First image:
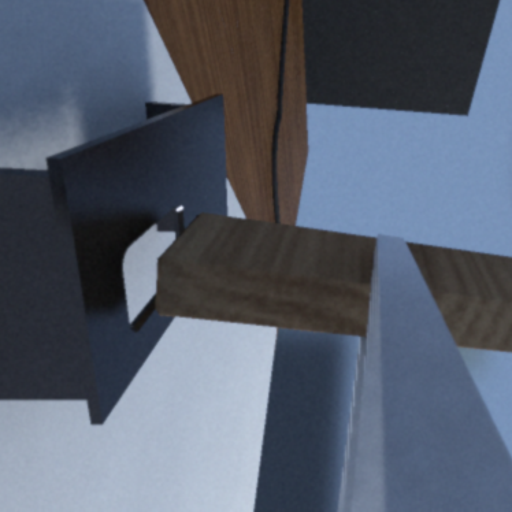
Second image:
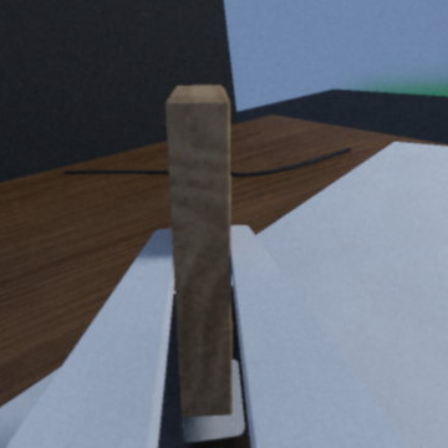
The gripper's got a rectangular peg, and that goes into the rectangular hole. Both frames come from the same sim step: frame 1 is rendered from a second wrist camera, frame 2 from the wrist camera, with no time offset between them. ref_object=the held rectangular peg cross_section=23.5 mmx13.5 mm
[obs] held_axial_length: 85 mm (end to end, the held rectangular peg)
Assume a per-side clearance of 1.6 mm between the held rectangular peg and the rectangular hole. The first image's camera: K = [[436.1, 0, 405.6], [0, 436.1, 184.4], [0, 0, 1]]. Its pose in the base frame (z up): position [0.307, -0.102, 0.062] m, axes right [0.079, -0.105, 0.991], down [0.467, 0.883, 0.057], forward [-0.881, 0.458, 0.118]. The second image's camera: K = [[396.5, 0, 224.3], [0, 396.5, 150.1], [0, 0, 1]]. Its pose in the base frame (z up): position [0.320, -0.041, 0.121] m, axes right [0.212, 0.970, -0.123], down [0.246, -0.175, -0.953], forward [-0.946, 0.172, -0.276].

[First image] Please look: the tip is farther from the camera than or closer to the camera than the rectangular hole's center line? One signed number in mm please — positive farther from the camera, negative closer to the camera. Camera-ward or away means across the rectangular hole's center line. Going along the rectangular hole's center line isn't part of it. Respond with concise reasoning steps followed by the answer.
The first image: tip at (177, 258), rectangular hole at (160, 262)
The second image: tip at (206, 382), rectangular hole at (212, 392)
Let g be the gap along the axis, d the offset away from the first image's camera, and s the offset downward in the first image
s ≈ -0.9 mm
In the first image it looks 3.2 mm out along the axis: 0.93 g + 0.37 d = 3.2
In the second image it looks -1.1 mm across the axis (right is positive): 0.59 d + 0.81 s = -1.1
Solving: g = 3.7 mm, d = -0.6 mm
=> -0.6

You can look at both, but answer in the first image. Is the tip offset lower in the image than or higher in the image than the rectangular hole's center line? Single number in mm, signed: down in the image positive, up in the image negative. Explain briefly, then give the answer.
Tip at (177, 258), rectangular hole at (160, 262)
Gap along the axis ≈ 3.7 mm
Pushed straight in, it lands at (159, 257)
Its miss has a component of 4.3 px up in the image
Scale that way ≈ 4.65 px/mm
Offset = 4.3 / 4.65 = 0.9 mm
=> -0.9

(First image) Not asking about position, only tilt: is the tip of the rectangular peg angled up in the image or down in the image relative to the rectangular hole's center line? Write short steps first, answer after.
Tip at (177, 258)
50 mm back along its center line: (398, 286)
If it were straight, that would be at (402, 266)
The difference has a component of 20.6 px down in the image
At about 4.32 px/mm, that's 20.6 / 4.32 = 4.8 mm
Its tail end leans asin(4.8 / 50) = 6° that way, so its tip points up in the image
=> up

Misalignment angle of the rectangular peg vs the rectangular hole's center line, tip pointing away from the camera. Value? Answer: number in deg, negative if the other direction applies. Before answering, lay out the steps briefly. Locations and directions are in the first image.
If it were straight, the rectangular peg would be seen about 70° from end-on
It's seen about 73° from end-on
Its tail end leans 73 - 70 = 3° farther from the camera, so its tip points closer to the camera
=> -3
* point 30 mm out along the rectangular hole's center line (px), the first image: (298, 266)
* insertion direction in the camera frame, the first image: [-0.99, -0.06, -0.12]
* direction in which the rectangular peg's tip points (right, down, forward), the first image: [-0.97, -0.16, -0.16]
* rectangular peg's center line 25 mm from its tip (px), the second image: (204, 309)
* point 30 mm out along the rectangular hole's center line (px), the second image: (198, 306)
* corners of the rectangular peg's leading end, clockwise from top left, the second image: (188, 355), (225, 353), (229, 415), (185, 418)
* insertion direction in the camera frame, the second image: [0.12, 0.95, 0.28]
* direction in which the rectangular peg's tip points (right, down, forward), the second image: [0.01, 0.96, 0.27]
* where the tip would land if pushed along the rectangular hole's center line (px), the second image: (208, 392)
